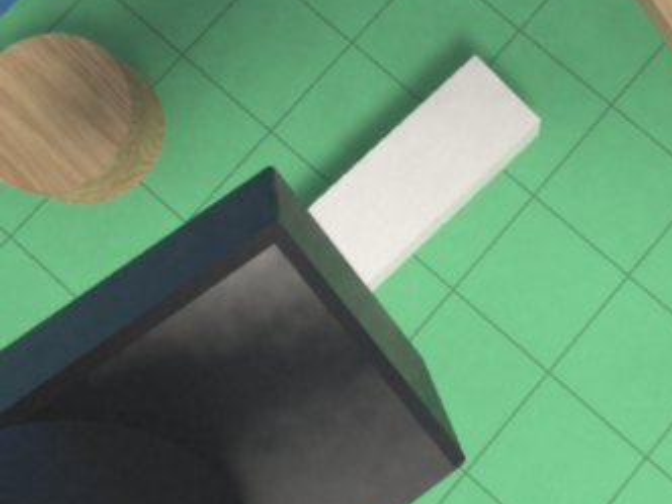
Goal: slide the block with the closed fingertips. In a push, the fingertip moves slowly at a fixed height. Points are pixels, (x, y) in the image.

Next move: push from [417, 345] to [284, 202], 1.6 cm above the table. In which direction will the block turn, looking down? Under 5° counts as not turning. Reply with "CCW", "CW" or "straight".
CW
